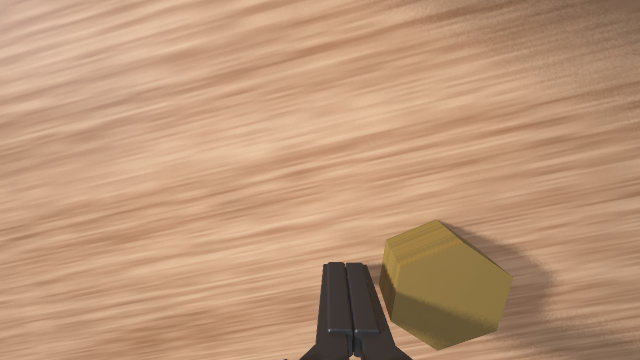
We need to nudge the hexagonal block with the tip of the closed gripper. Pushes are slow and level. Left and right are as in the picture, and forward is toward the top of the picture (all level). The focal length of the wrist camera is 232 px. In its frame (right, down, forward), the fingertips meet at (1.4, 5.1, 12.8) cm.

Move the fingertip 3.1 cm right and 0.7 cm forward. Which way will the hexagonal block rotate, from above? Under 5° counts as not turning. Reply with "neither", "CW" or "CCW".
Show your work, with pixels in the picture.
The push goes from (344, 272) to (403, 261).
In the picture, it goes mostly right.
The center of mass is at (436, 281).
The push's line passes above the center of mass.
Pushing right, above the center of mass, turns it clockwise.
Answer: CW

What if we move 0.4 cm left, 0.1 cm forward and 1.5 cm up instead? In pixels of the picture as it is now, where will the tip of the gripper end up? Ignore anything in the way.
(338, 289)

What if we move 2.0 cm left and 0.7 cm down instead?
(309, 264)

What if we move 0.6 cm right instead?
(356, 272)
